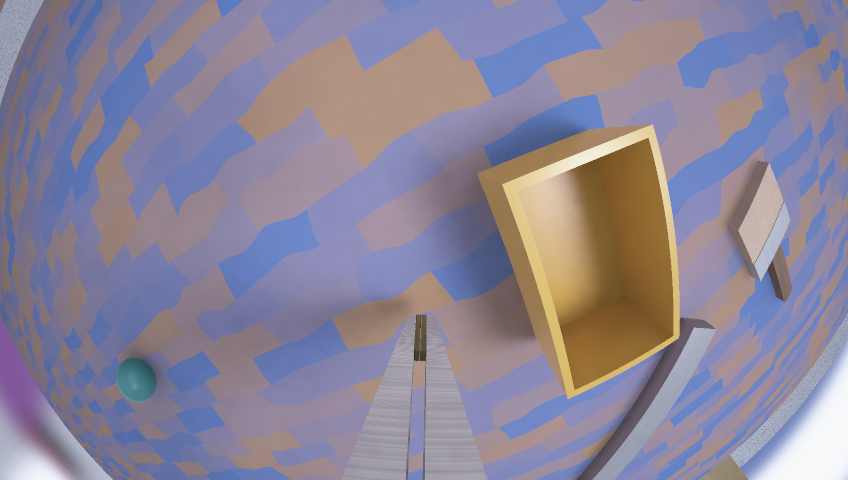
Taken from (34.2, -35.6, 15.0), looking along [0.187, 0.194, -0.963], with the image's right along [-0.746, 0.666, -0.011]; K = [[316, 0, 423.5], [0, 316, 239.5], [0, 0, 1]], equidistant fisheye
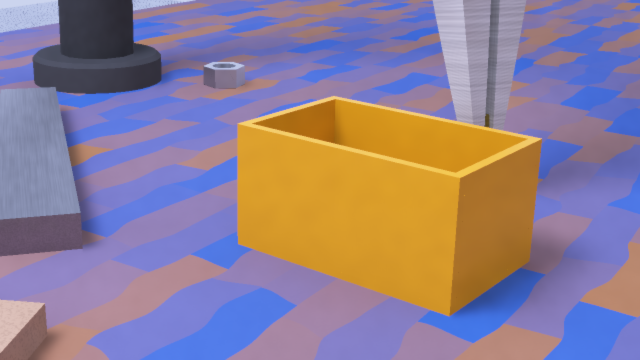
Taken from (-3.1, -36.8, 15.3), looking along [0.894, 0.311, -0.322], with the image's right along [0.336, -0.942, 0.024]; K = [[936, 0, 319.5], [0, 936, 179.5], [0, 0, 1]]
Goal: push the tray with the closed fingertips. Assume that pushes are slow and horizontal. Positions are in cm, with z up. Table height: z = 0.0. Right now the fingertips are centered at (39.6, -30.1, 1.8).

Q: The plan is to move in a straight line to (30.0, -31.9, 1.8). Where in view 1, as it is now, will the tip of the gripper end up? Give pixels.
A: (556, 157)

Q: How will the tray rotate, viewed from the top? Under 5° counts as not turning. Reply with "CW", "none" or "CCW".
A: CW

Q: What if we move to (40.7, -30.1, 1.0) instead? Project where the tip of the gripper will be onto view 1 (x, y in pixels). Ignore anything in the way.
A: (405, 324)
